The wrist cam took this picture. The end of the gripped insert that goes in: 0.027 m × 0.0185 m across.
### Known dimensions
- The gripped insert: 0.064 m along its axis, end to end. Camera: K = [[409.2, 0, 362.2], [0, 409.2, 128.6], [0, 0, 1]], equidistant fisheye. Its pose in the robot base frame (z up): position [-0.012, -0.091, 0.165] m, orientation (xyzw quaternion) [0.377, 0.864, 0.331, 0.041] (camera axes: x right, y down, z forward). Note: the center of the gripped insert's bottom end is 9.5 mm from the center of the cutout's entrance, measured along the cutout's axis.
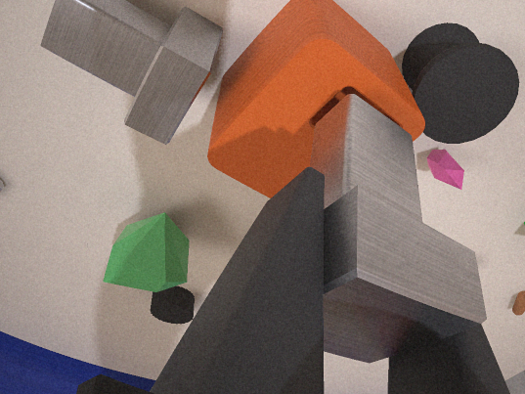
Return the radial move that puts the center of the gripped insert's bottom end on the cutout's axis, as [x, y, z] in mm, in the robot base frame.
[3.5, 2.9, 0.0]

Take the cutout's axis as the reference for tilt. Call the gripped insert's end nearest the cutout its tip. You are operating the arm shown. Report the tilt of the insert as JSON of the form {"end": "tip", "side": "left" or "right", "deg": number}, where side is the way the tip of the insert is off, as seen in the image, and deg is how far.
{"end": "tip", "side": "right", "deg": 11}

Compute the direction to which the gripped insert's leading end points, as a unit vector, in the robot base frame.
[-0.17, 0.08, -0.98]
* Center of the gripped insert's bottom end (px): [364, 132]

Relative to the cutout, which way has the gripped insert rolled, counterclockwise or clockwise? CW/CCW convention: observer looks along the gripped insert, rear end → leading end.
Counterclockwise

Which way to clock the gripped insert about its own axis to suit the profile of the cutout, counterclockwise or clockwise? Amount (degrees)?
5° clockwise

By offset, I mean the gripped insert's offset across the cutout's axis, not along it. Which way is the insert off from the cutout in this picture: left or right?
right

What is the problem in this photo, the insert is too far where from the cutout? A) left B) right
B

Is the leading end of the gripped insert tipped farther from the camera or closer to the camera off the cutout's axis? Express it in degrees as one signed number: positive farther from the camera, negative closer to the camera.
-1

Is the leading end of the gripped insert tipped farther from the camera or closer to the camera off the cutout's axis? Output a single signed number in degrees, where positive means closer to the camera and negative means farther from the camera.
1
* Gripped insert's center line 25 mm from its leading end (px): [364, 193]

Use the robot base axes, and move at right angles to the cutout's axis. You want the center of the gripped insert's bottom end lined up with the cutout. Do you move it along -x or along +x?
+x
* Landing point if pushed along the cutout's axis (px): [358, 114]
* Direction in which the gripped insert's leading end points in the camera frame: [0.00, -0.65, 0.76]
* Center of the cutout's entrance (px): [357, 125]

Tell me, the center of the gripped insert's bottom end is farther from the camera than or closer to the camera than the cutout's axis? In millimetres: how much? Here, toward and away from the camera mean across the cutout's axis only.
4.3 mm closer

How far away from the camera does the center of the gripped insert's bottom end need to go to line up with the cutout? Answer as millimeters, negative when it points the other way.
4.3
